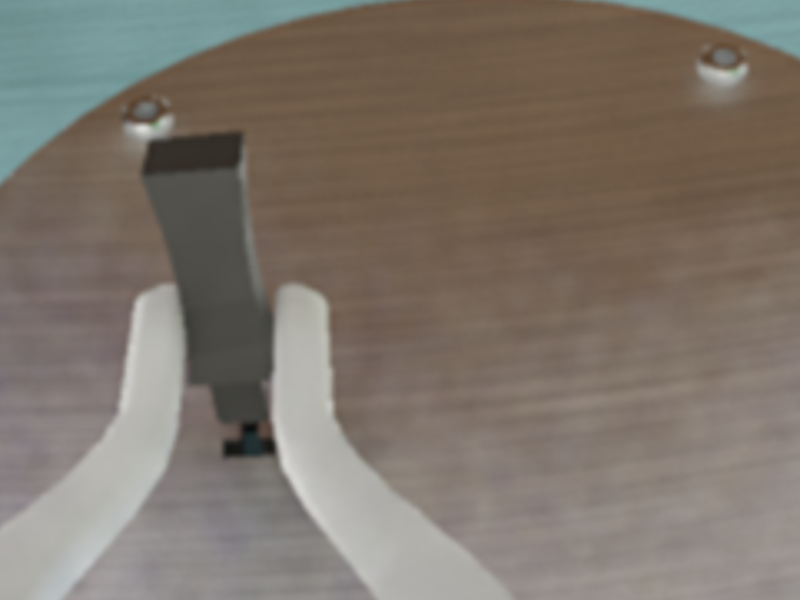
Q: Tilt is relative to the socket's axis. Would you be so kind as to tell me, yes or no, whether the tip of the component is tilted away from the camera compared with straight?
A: No
